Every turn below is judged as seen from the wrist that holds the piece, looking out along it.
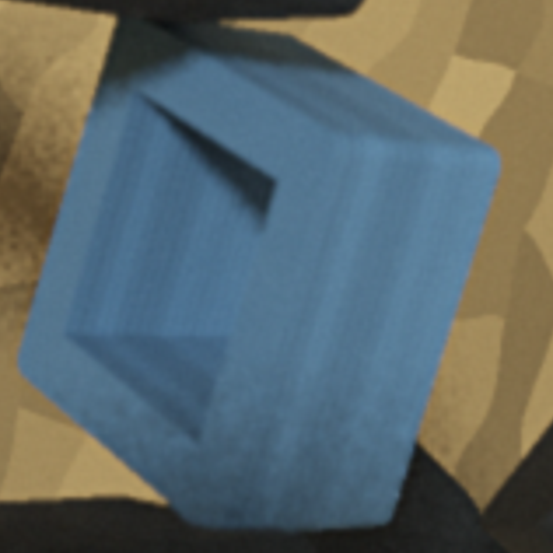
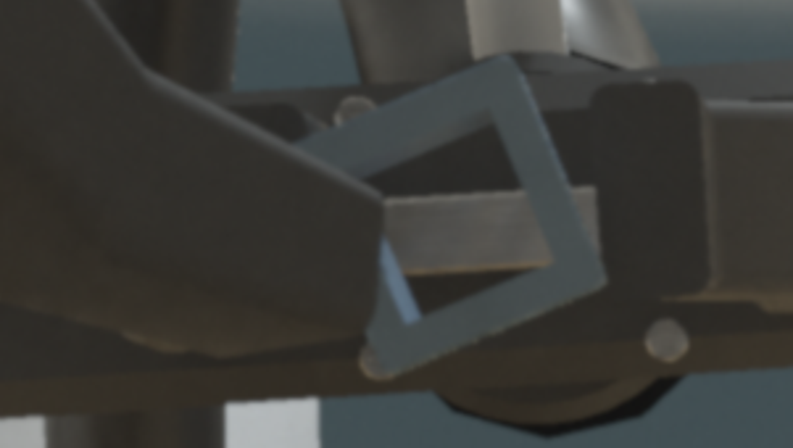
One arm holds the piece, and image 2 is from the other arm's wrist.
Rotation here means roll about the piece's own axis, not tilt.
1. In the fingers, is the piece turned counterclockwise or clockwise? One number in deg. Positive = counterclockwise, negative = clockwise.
-19
